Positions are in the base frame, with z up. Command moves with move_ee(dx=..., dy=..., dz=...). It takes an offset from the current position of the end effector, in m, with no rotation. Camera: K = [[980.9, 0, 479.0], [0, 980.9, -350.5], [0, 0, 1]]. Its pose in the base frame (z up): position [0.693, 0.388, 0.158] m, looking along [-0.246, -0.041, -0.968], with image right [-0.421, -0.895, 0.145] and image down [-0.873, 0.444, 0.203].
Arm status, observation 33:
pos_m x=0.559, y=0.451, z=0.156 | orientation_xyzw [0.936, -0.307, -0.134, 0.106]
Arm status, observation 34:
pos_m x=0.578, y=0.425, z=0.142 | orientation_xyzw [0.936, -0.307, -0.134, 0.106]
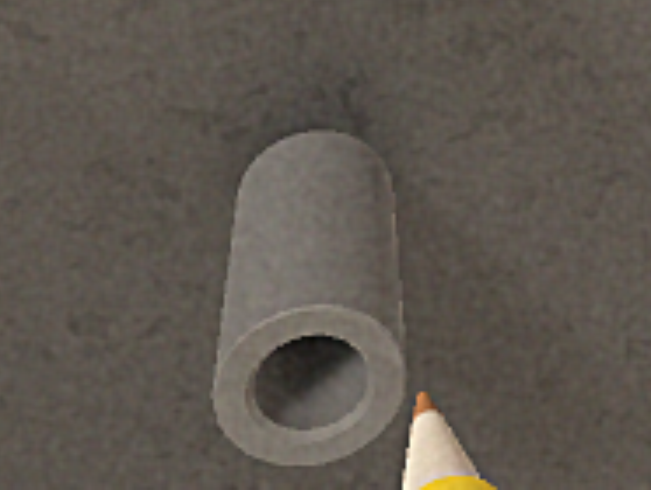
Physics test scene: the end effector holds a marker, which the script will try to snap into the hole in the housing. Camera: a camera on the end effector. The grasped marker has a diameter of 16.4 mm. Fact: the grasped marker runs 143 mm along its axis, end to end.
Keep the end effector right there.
move_ee(dx=0.000, dy=0.000, dz=0.000)
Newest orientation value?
[0.936, -0.307, -0.134, 0.106]
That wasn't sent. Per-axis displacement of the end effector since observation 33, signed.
x=0.019, y=-0.026, z=-0.014
